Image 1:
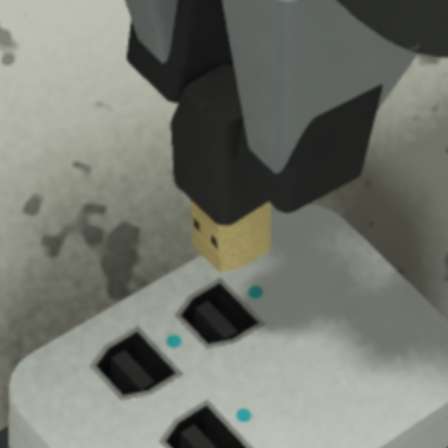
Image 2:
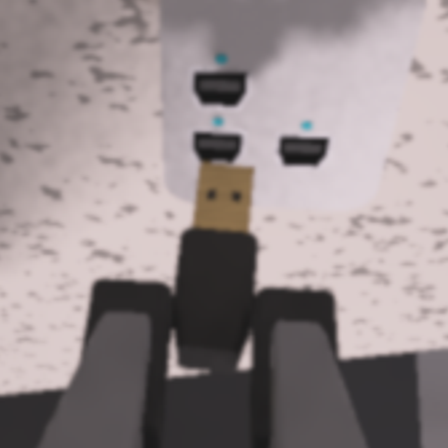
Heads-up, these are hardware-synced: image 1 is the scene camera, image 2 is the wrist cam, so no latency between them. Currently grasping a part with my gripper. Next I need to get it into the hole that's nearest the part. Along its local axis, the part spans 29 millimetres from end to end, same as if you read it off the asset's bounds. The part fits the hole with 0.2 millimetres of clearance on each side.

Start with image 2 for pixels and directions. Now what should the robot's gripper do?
Tilt the part's rear end 3° right and 5° towards the camera, pivoting on its tip. Move the part 1.6 mm left and 1.0 mm towards the camera. Then slide it straight in.
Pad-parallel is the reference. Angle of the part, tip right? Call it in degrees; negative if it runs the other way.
3
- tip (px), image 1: [229, 246]
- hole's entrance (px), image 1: [217, 316]
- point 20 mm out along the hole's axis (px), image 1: [228, 223]
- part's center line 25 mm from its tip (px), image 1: [225, 118]
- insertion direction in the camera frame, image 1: [-0.18, 0.61, 0.77]
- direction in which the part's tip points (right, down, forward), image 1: [-0.08, 0.61, 0.79]
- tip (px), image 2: [226, 177]
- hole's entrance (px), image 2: [219, 89]
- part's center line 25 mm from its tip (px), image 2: [210, 330]
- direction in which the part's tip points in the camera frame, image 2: [0.10, -0.81, 0.58]
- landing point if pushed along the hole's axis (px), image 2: [229, 93]
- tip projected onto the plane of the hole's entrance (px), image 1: [218, 327]
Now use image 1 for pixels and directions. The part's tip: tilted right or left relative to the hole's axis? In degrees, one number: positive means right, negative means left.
5
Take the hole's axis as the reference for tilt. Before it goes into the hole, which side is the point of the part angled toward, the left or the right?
It's angled toward the right.
